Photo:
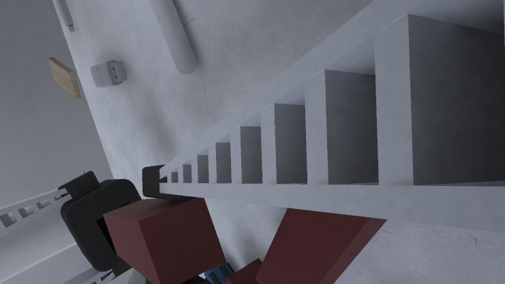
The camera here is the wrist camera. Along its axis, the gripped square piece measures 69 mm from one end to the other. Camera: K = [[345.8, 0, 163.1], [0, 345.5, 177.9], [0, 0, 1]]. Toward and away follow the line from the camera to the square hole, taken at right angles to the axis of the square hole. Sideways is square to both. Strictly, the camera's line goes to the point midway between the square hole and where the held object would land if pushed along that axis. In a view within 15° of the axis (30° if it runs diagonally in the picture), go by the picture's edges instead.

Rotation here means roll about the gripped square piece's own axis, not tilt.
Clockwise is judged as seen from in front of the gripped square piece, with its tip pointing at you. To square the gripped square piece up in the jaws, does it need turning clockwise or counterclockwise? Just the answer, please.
counterclockwise
